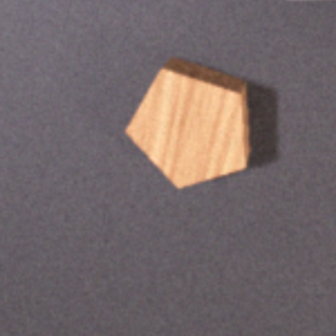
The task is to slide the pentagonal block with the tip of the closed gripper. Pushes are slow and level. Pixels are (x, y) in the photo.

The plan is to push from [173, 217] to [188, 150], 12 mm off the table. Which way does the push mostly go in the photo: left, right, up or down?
up

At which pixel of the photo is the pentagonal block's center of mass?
[194, 124]

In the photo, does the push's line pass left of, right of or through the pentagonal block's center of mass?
Through it

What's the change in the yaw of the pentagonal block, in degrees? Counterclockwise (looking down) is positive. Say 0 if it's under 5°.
0
